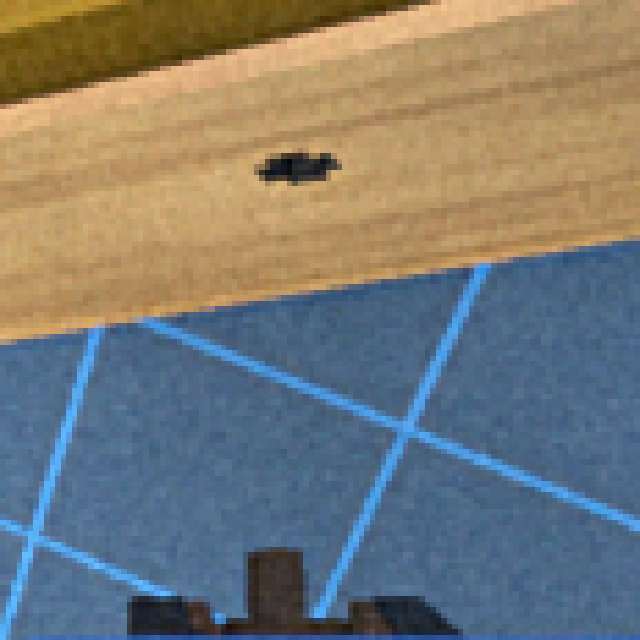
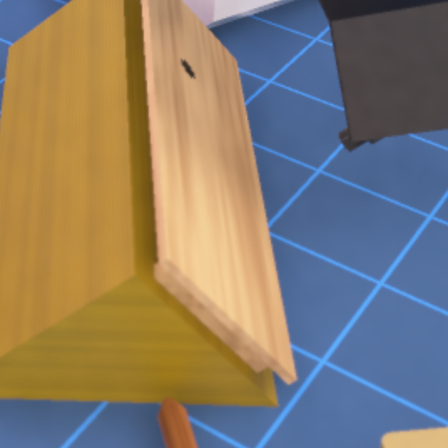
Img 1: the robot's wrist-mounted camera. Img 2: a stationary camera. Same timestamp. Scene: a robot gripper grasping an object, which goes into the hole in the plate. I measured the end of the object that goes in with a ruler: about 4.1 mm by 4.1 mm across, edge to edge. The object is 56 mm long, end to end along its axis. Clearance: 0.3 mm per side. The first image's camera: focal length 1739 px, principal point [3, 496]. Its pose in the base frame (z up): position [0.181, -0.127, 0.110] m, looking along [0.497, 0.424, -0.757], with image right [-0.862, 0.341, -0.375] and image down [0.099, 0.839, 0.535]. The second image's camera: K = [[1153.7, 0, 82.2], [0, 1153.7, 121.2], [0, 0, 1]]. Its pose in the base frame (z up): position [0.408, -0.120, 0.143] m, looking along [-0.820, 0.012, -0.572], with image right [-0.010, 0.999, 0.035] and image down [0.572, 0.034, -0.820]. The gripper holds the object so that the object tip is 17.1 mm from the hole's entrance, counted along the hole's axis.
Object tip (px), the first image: [274, 552]
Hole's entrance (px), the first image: [297, 168]
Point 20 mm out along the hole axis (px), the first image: [310, 518]
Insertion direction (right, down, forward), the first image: [0.00, -0.98, 0.19]
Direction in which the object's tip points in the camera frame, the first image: [0.00, -0.98, 0.19]
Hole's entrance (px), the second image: [188, 68]
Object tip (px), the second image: [343, 142]
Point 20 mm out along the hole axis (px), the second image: [270, 12]
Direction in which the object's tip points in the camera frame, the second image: [-0.76, 0.53, 0.38]
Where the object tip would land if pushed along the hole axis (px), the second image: [271, 186]
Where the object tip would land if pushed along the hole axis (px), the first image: [267, 320]
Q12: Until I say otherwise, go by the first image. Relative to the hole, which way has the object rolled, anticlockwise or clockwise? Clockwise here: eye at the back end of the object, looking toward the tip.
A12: Clockwise
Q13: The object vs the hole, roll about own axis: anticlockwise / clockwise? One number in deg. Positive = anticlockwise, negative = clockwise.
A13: -22
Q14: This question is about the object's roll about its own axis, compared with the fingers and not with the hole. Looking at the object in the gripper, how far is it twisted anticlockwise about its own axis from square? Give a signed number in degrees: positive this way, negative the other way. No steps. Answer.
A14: 8
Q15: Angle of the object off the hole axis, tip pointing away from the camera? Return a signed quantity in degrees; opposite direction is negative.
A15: 0
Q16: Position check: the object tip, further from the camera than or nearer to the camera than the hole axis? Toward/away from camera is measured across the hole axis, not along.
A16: Further
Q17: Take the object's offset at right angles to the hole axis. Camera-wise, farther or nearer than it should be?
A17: Farther
